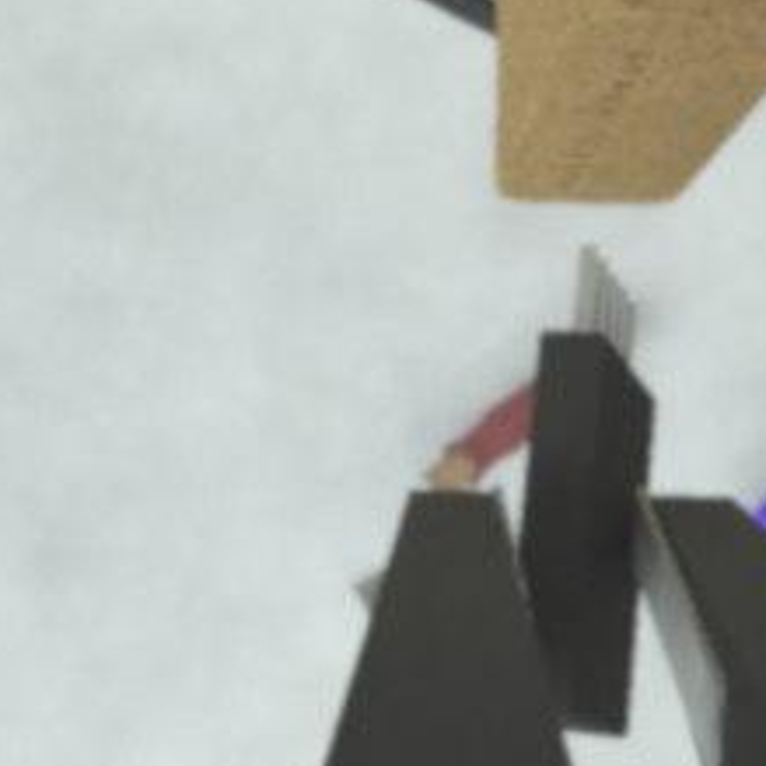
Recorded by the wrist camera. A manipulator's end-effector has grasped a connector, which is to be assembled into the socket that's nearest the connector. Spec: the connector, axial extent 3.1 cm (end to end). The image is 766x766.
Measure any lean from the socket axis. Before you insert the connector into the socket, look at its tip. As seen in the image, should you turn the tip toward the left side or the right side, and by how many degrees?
The left side, 6 degrees
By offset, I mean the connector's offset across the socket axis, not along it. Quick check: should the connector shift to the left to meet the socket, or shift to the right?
It should shift to the right.
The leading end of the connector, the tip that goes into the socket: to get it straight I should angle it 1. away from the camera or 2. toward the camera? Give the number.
2
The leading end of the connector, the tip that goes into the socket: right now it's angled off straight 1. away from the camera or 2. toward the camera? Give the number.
1
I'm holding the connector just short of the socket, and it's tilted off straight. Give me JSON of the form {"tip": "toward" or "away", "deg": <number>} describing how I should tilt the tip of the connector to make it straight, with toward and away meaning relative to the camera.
{"tip": "toward", "deg": 5}
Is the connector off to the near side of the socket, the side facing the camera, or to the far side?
far
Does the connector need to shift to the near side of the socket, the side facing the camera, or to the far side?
near
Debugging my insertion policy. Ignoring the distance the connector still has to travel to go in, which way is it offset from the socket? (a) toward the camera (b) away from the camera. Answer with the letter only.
b
